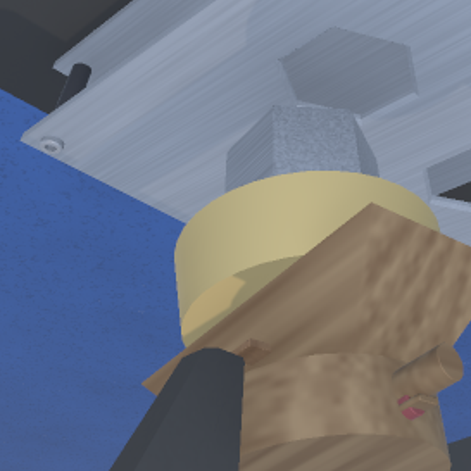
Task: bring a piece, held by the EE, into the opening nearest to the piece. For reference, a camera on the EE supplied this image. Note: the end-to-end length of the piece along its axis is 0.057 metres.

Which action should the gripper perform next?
Tilt the piece's back end 6 deg left and 6 deg away from the camera, pivoting on its tip. Roll it 9 deg clockwise, as seen from its back end. Shift the piece 9 mm right and 3 mm toward the camera. Then guide it straight in.
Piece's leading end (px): (302, 150)
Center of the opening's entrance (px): (348, 79)
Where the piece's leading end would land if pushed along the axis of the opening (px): (307, 88)
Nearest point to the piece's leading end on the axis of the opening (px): (347, 142)
